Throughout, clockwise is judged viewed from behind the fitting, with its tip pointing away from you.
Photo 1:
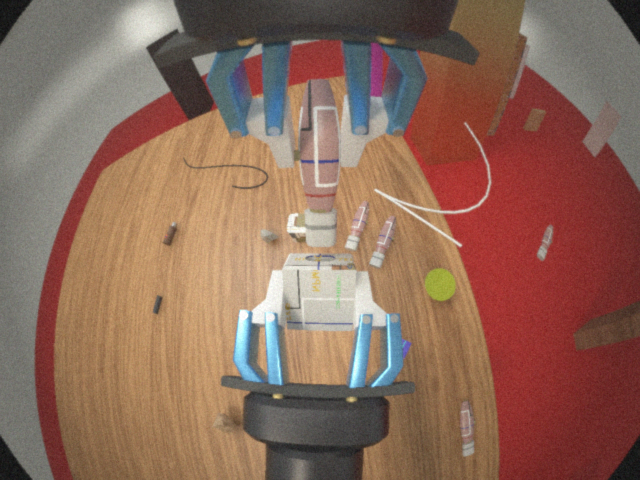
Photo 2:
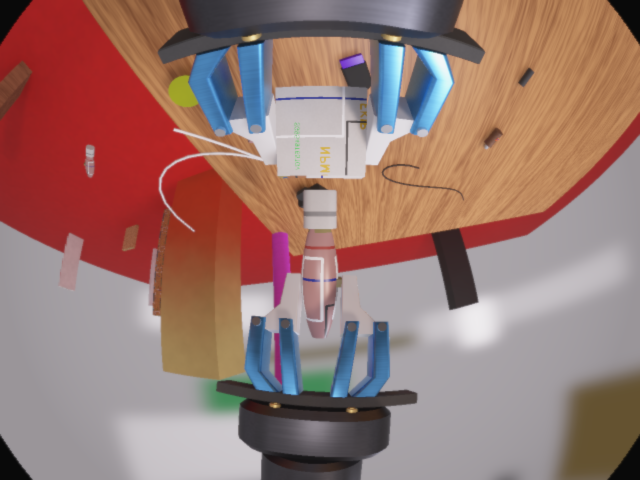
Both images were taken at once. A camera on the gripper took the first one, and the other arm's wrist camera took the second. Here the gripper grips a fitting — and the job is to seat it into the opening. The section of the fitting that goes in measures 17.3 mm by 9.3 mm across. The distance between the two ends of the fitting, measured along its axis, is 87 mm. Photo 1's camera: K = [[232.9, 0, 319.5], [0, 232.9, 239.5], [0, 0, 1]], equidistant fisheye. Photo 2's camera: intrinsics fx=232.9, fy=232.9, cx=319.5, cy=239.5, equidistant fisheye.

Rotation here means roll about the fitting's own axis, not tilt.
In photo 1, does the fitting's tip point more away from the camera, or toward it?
Away
